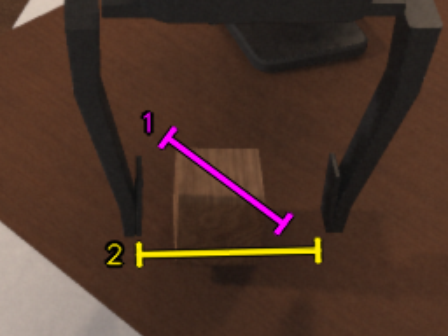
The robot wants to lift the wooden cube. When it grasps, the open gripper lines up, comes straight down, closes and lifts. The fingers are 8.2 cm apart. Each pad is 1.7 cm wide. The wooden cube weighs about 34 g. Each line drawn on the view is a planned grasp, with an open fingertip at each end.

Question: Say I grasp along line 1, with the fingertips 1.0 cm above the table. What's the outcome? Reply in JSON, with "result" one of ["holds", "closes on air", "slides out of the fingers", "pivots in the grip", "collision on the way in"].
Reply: {"result": "slides out of the fingers"}
